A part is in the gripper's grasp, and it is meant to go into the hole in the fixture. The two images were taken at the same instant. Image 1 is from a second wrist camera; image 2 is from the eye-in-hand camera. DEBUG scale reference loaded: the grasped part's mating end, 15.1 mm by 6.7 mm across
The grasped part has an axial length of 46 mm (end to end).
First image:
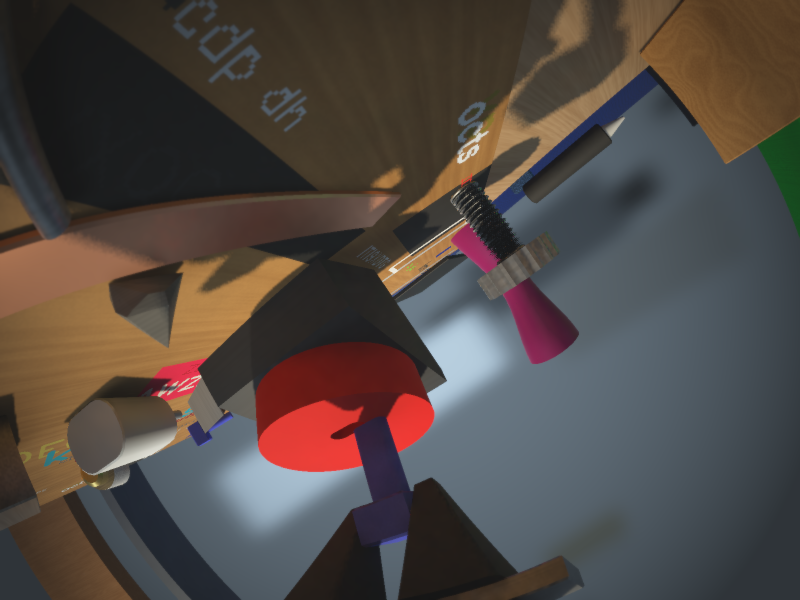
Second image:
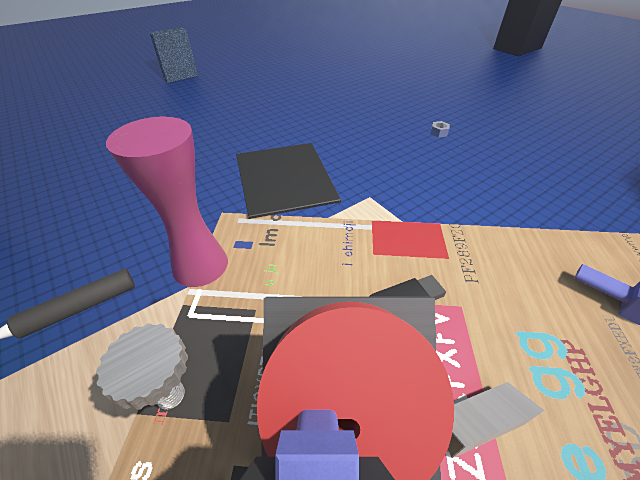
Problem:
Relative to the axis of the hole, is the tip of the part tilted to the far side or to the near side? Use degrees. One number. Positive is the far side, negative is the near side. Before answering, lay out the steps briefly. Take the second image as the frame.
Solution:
Tip at (317, 418)
30 mm back along its center line: (317, 463)
If it were straight, that would be at (317, 463)
The difference has a component of 0.0 px to the far side
At about 3.58 px/mm, that's 0.0 / 3.58 = 0.0 mm
Its tail end leans asin(0.0 / 30) = 0° that way
Answer: 0
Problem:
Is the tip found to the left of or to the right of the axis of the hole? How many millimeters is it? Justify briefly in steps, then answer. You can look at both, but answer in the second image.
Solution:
Tip at (317, 418), hole at (338, 429)
Gap along the axis ≈ 0.1 mm
Pushed straight in, it lands at (317, 418)
Its miss has a component of 20.4 px left
Scale that way ≈ 2.6 px/mm
Offset = 20.4 / 2.6 = 7.8 mm
Answer: Left, 7.8 mm
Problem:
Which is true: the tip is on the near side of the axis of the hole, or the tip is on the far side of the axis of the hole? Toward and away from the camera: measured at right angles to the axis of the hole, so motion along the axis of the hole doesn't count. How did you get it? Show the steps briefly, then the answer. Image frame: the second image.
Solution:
The second image: tip at (317, 418), hole at (338, 429)
The first image: tip at (370, 425), hole at (347, 431)
Let g be the gap along the axis, d the offset away from the second image's camera, and s the offset to the right in the second image
s ≈ -7.8 mm
In the second image it looks -4.6 mm out along the axis: 0.42 g + 0.91 d + 0.06 s = -4.6
In the first image it looks -0.4 mm out along the axis: 0.91 g - 0.32 d + 0.26 s = -0.4
Solving: g = 0.2 mm, d = -4.6 mm
Answer: Near side
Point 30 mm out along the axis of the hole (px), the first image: (366, 502)
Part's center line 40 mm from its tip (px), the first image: (399, 521)
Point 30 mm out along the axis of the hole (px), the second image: (344, 478)
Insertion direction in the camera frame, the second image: [0.00, 0.10, 1.00]
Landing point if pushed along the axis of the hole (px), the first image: (369, 424)
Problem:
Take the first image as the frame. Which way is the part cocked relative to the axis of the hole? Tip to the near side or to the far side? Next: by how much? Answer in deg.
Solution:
0°
